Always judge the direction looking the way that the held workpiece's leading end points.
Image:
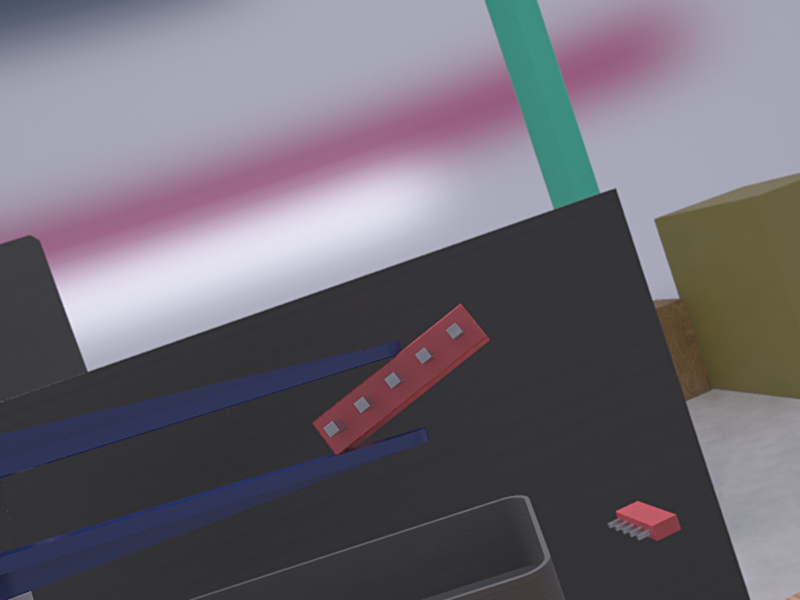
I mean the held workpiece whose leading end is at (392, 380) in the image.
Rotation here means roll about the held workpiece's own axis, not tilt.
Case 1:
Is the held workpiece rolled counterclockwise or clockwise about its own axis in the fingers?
Clockwise
